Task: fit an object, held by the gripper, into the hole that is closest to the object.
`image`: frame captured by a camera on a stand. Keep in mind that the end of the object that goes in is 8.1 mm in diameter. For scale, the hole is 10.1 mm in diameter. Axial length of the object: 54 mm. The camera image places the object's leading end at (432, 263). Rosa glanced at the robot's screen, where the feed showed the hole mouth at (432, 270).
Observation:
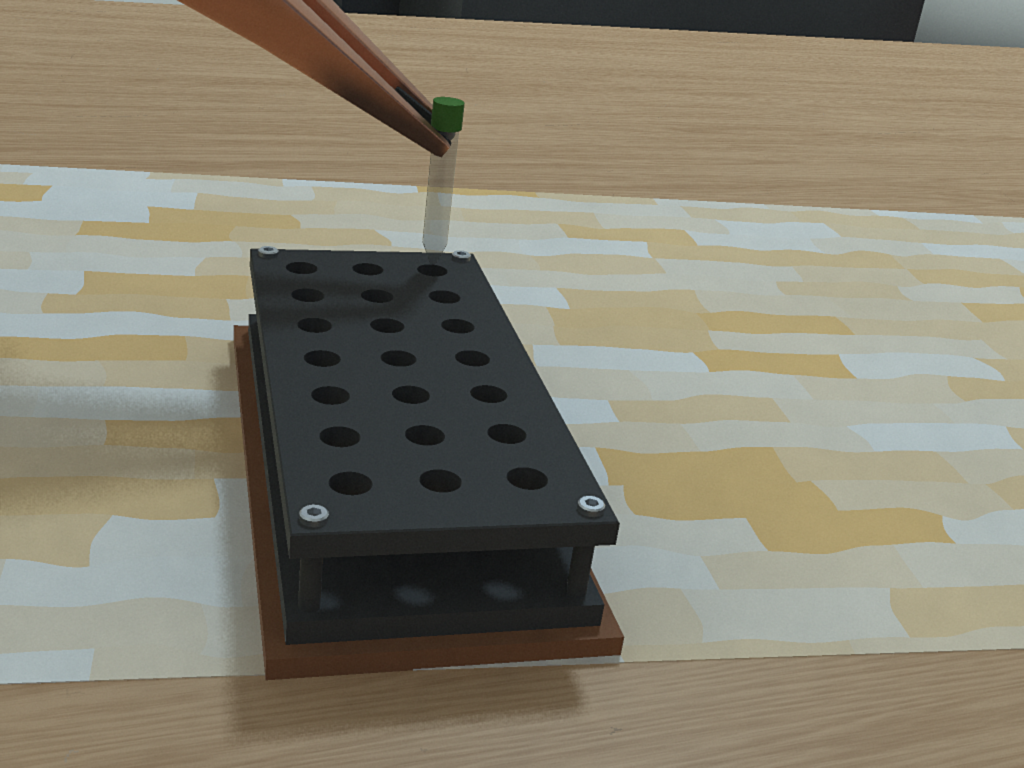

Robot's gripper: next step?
Shift the object 0.9 mm to the far side. Then push it straight in.
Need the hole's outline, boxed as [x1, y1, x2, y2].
[417, 264, 447, 276]
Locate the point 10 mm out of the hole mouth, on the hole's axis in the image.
(435, 241)
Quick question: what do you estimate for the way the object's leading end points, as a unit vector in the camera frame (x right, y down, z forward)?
[-0.12, 0.88, 0.46]
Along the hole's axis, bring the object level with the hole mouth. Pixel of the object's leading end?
(431, 271)
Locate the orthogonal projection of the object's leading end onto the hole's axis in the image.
(433, 262)
